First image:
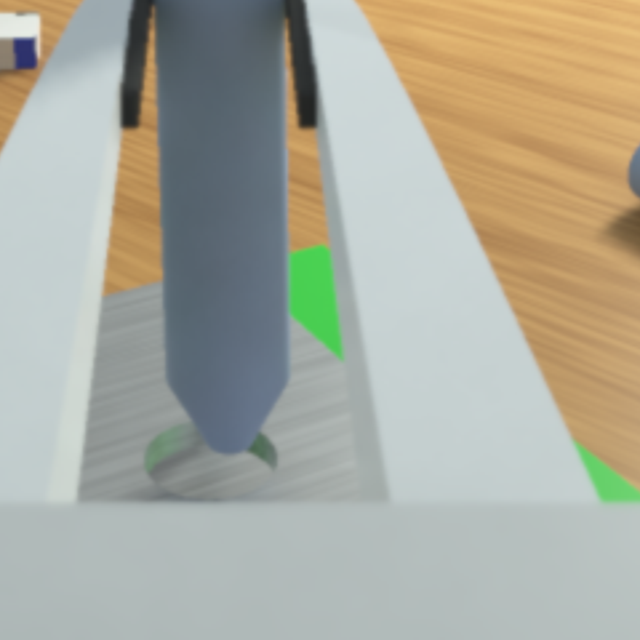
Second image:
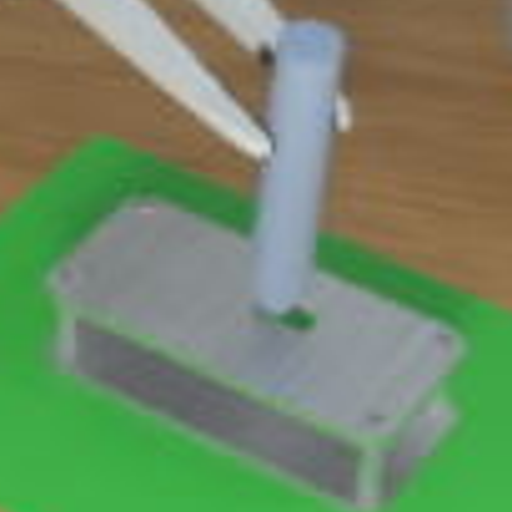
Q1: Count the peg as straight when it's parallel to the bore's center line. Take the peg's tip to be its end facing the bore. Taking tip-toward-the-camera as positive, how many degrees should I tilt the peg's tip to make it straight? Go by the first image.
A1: -3.8 degrees
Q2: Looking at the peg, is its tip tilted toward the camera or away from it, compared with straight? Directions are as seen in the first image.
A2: toward
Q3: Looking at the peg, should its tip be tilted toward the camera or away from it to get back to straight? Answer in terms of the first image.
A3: away
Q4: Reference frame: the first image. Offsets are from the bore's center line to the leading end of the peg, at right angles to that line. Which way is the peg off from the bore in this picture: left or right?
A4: right
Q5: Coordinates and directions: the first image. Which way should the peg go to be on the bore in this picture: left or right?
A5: left
